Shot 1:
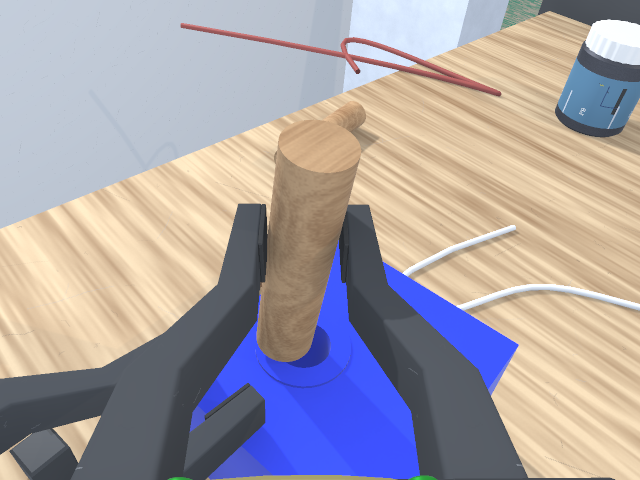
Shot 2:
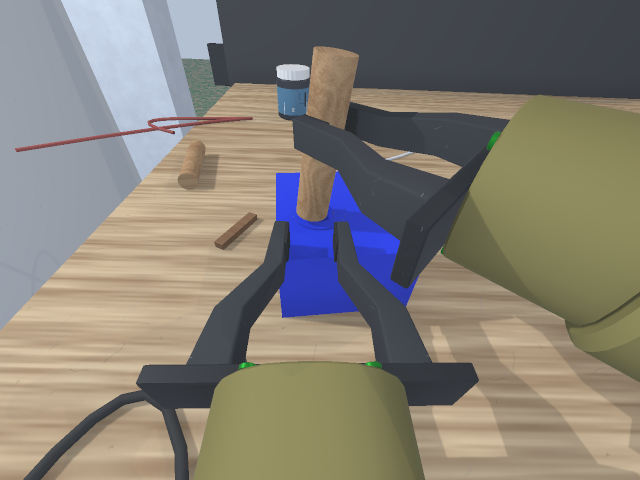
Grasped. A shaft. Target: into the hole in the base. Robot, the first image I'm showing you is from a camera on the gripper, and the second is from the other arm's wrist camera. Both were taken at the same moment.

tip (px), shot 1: [284, 336]
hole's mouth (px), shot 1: [303, 343]
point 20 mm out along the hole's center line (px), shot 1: [306, 306]
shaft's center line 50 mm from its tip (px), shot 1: [302, 239]
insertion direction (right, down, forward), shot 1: [-0.07, 0.73, 0.68]
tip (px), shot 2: [311, 211]
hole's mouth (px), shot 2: [319, 212]
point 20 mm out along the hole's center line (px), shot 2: [320, 184]
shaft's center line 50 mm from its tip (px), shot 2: [324, 129]
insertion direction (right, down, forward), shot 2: [-0.03, 0.74, 0.67]
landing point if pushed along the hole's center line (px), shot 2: [311, 216]
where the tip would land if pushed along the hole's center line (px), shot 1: [284, 343]
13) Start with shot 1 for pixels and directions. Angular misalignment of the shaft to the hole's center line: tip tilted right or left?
left
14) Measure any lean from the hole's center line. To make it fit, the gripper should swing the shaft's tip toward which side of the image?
Right
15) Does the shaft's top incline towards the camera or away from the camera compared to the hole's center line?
towards
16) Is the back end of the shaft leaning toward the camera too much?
Yes
